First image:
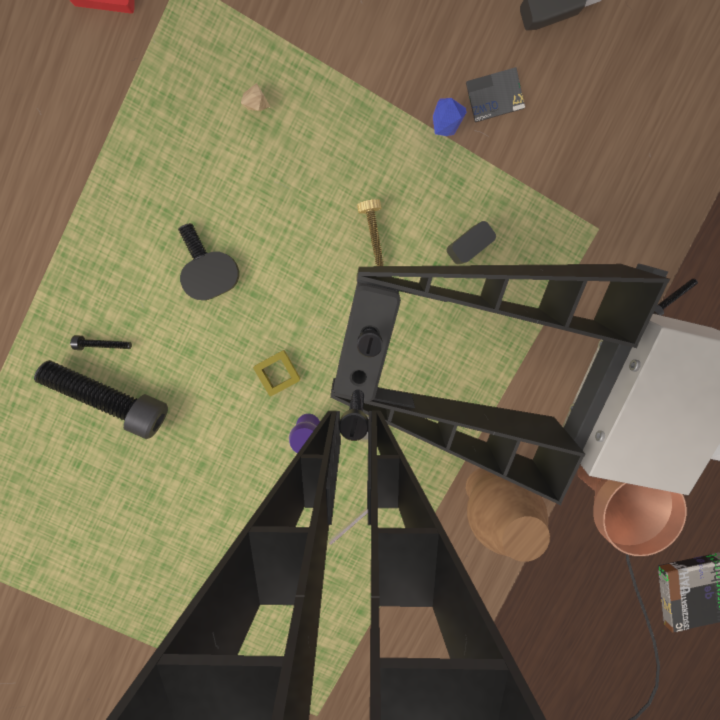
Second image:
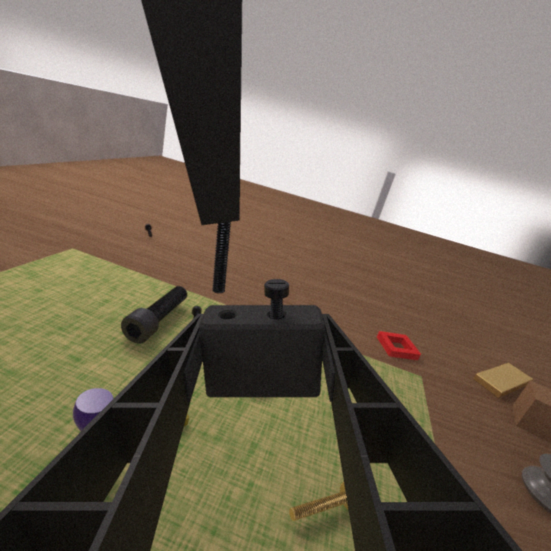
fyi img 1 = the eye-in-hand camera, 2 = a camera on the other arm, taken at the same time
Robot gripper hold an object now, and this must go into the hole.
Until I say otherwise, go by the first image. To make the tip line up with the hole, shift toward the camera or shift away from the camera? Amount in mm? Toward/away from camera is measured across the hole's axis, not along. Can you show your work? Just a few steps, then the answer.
The first image: tip at (358, 395), hole at (359, 377)
The second image: tip at (218, 291), hole at (227, 314)
Let g be the gap along the axis, d the offset away from the first image's camera, and s the offset to the right in the first image
s ≈ 0.1 mm
In the first image it looks 6.8 mm out along the axis: 0.4 g + 0.92 d = 6.8
In the second image it looks 9.0 mm out along the axis: 0.87 g + 0.01 d - 0.49 s = 9.0
Solving: g = 10.4 mm, d = 2.9 mm
Answer: 2.9 mm toward
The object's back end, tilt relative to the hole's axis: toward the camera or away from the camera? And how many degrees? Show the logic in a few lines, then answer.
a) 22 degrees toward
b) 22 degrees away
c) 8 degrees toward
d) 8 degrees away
If it were straight, the object would be seen about 26° from end-on
It's seen about 18° from end-on
Its back end leans 26 - 18 = 8° toward the camera, so its tip points away from the camera
Answer: c
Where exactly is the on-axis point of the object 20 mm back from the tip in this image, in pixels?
(355, 412)
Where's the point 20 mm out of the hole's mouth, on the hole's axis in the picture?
(357, 399)
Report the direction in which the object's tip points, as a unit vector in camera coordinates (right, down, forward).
[0.03, -0.22, 0.97]
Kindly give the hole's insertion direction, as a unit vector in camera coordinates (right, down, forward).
[0.02, -0.36, 0.93]
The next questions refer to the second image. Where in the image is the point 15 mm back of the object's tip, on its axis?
(221, 253)
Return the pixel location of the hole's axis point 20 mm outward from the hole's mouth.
(224, 266)
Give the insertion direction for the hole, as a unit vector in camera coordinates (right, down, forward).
[0.00, 0.92, 0.39]
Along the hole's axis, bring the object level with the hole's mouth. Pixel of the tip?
(220, 315)
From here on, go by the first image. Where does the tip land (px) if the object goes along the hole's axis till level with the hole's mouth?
(359, 384)
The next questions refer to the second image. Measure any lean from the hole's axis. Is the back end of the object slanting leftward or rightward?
It slants rightward.
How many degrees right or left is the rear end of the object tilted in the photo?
8° right.
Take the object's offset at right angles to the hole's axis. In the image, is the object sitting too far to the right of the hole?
No
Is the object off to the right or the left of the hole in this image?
The left
